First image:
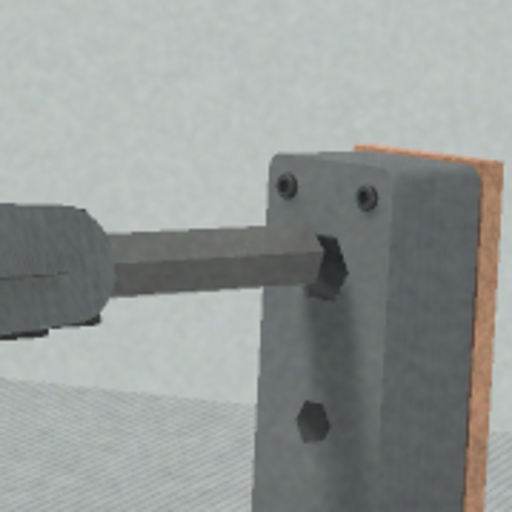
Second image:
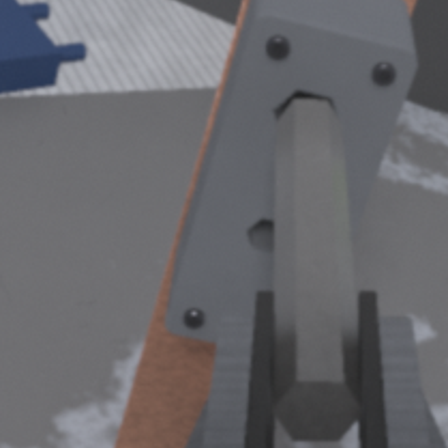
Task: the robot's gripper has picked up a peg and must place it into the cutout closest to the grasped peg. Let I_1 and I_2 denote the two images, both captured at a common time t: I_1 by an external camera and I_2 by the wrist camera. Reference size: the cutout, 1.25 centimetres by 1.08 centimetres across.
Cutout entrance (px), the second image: (306, 120)
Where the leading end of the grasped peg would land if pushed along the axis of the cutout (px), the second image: (309, 108)
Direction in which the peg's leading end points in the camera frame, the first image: [0.73, -0.02, 0.69]
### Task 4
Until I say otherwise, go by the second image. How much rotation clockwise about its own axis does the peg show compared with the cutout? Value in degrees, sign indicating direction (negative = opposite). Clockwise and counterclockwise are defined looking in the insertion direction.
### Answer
-13
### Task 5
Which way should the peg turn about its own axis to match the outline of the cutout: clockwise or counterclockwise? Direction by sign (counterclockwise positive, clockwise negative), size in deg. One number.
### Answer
-13
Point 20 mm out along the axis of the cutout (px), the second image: (305, 185)
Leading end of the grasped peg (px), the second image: (309, 123)
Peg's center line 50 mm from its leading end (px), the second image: (315, 320)
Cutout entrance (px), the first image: (321, 268)
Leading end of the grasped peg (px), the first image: (300, 254)
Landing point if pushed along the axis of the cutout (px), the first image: (321, 253)
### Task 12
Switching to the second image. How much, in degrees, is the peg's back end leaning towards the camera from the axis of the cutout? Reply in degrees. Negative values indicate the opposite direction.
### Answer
0
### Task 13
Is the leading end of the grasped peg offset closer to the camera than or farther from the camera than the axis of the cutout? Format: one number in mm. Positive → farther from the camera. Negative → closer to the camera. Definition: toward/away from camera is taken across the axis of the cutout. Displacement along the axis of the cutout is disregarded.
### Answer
-2.6
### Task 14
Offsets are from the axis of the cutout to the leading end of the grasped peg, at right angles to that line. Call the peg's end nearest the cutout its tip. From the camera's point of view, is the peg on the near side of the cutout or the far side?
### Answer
The near side.
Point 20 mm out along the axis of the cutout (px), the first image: (236, 274)
